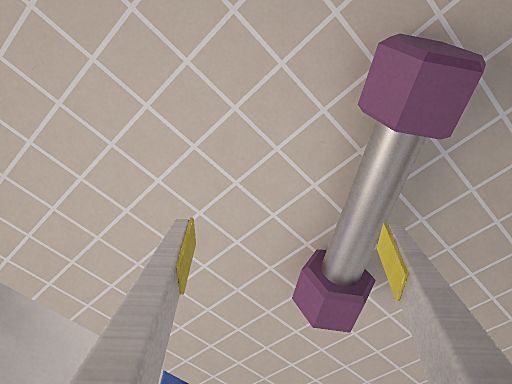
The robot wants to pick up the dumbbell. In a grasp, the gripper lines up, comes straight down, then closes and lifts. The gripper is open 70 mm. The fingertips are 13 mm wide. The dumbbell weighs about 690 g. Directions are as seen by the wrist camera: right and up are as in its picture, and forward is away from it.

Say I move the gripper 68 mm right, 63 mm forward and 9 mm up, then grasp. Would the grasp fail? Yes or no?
No

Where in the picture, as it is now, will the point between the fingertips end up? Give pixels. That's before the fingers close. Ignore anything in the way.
(400, 203)

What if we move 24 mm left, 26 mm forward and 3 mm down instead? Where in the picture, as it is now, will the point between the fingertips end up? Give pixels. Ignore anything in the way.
(228, 233)

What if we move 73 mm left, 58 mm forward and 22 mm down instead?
(141, 261)

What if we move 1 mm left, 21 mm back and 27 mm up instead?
(288, 157)

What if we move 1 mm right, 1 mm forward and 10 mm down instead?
(289, 257)

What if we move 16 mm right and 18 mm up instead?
(330, 184)

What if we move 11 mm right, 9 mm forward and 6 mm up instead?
(312, 215)

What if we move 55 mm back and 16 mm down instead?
(307, 329)

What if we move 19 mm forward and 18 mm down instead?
(283, 269)
